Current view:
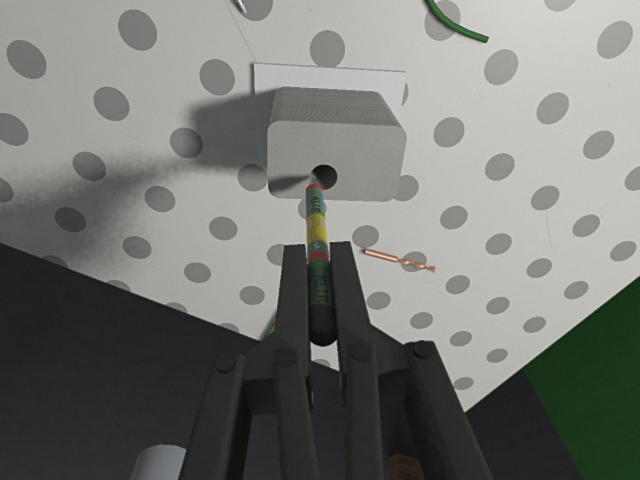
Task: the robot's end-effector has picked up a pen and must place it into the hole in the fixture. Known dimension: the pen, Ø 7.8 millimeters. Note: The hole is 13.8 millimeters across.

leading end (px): (312, 175)
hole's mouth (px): (323, 177)
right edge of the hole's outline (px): (337, 176)
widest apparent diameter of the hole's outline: 28 px
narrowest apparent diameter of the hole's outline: 25 px
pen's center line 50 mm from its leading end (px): (316, 230)
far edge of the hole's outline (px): (324, 189)
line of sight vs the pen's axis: 25°
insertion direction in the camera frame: [-0.05, -0.54, 0.84]
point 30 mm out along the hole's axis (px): (327, 207)
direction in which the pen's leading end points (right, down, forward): [-0.05, -0.55, 0.84]
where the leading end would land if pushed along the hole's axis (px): (312, 175)
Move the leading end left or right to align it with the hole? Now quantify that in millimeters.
right, 5.2 mm
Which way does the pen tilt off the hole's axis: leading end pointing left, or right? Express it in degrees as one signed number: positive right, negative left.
0
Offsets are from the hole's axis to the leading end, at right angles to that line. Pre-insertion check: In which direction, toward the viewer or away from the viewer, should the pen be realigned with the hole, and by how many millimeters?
Away from the viewer, 1.5 mm
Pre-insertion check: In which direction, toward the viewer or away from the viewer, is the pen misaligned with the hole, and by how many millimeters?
Toward the viewer, 1.5 mm
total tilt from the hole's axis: 0°
